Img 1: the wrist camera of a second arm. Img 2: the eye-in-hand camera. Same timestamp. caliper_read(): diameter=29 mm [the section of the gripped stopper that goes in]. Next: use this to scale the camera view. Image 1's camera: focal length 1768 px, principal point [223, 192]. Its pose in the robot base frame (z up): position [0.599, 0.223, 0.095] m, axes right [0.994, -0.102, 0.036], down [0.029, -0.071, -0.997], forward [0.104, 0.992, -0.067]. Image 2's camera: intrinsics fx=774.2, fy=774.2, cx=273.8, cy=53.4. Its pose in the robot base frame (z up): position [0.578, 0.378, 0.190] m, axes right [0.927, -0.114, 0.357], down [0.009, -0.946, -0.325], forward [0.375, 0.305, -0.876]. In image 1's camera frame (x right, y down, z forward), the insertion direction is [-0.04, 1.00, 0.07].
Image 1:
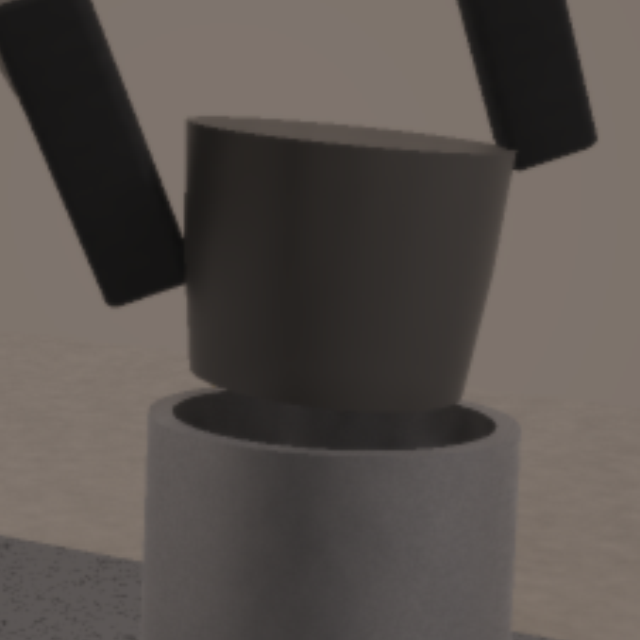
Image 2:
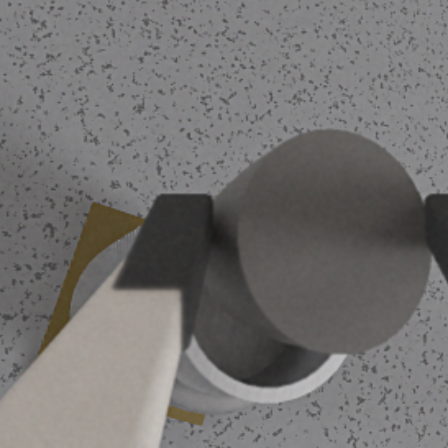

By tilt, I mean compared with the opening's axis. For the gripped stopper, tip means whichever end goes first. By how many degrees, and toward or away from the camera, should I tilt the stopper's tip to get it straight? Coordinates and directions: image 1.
2 degrees, toward the camera.

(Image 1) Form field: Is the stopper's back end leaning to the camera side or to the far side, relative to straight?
The back end leans 2° to the camera side.

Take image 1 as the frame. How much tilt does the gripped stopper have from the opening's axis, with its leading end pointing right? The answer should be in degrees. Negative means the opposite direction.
-3

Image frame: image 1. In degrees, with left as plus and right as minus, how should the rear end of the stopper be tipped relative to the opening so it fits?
+3°

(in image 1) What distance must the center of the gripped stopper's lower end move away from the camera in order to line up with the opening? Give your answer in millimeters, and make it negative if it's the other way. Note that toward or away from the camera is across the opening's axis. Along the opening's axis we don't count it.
-6.7

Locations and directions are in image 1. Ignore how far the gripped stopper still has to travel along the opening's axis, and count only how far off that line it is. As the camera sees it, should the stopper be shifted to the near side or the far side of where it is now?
the near side

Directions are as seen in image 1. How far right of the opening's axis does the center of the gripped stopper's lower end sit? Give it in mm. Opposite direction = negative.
-0.9

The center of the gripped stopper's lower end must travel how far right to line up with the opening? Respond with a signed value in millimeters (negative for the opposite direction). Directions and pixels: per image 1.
0.9
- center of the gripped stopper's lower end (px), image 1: [325, 379]
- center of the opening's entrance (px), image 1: [333, 415]
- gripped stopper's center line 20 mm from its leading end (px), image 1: [346, 169]
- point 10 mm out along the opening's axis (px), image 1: [337, 306]
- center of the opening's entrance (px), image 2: [270, 291]
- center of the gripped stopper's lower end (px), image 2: [272, 248]
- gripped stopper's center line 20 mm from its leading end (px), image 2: [328, 239]
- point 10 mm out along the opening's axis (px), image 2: [293, 288]
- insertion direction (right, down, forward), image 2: [-0.36, 0.33, 0.88]
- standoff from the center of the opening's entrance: 2.2 mm
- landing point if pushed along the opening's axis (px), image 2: [267, 250]
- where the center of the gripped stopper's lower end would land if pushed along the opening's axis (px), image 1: [324, 402]
